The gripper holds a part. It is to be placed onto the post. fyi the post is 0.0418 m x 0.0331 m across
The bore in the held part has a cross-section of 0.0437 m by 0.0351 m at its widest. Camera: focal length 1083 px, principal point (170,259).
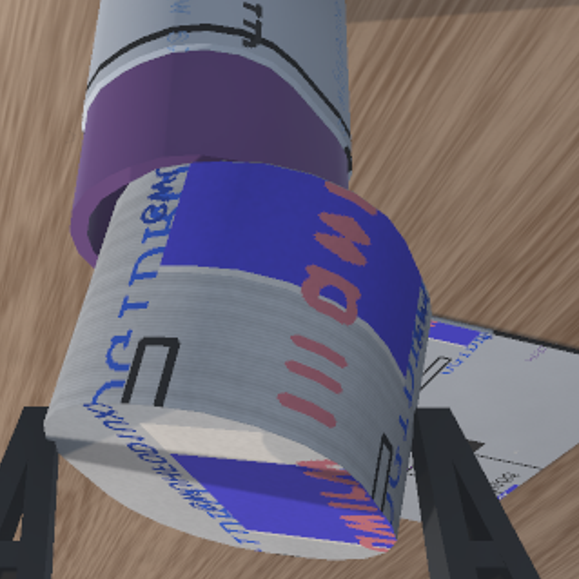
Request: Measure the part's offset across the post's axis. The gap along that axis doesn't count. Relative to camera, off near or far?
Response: Near
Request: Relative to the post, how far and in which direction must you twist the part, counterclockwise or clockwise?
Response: Twist it 13° counterclockwise.
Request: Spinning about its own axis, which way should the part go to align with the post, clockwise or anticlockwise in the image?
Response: It should go anticlockwise.
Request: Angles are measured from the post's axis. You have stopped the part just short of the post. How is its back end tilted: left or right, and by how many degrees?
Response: Left, 11°
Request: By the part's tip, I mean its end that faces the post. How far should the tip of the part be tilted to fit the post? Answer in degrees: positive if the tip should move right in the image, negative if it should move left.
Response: -11°
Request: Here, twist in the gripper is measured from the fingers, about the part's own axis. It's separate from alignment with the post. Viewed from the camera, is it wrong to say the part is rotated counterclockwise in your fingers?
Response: No
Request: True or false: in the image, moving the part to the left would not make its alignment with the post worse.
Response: True
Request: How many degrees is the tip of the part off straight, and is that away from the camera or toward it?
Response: 7°, toward the camera
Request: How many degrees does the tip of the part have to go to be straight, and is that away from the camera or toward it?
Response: 7°, away from the camera
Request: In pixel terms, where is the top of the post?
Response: (212,254)
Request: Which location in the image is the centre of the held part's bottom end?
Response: (274,266)
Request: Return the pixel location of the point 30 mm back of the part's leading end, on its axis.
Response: (222,484)
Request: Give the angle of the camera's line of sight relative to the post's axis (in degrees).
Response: 53 degrees
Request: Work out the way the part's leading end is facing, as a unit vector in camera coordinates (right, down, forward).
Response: [0.25, -0.85, 0.47]
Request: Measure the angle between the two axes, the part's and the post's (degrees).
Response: 13 degrees
